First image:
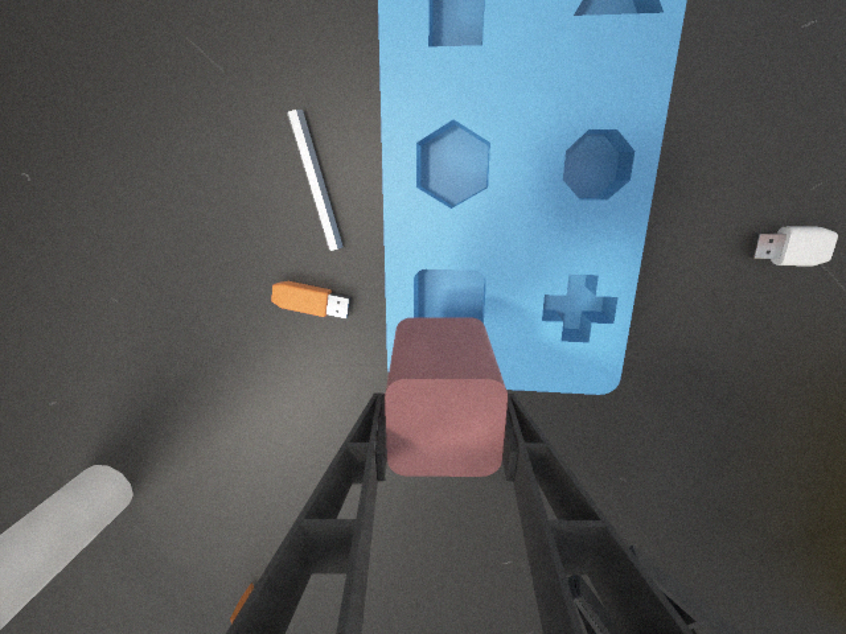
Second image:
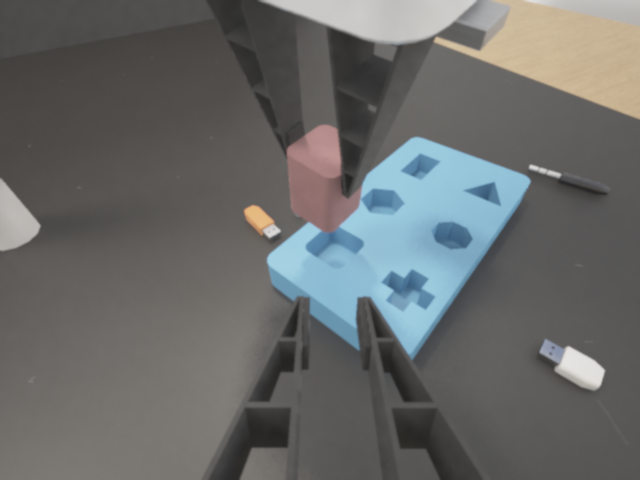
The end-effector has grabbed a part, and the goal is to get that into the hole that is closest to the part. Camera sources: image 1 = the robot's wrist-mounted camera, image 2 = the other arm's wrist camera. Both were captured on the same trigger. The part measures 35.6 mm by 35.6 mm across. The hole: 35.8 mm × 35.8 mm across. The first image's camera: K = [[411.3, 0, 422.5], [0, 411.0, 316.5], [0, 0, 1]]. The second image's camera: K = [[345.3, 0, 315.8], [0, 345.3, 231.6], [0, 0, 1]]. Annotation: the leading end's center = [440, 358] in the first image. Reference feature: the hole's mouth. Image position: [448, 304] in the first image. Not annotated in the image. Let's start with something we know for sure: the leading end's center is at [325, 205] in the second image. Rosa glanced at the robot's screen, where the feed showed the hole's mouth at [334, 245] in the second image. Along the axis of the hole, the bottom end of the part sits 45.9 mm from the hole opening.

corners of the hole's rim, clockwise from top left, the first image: [413, 268], [486, 270], [482, 339], [413, 336]
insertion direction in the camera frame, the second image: [0.03, 0.69, 0.72]
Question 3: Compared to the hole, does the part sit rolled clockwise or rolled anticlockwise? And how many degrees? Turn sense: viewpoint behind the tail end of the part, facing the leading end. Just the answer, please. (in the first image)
0°
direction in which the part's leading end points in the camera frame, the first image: [0.00, -0.38, 0.93]
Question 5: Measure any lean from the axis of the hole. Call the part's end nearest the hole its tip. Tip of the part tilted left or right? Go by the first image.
Left
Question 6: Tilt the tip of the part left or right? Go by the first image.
Right
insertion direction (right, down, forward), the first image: [0.11, -0.32, 0.94]
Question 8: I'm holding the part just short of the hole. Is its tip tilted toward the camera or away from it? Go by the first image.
Toward the camera.
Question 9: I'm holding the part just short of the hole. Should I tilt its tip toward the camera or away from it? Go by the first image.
Away from the camera.
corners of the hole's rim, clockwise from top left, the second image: [301, 247], [331, 222], [367, 242], [338, 271]
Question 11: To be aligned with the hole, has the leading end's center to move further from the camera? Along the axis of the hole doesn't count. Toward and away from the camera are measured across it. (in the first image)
no
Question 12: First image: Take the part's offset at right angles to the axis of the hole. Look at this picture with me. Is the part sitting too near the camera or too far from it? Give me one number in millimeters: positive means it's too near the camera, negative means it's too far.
-8.8 mm
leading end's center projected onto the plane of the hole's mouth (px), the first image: [446, 321]
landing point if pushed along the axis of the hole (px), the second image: [326, 251]
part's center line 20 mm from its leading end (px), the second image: [326, 183]
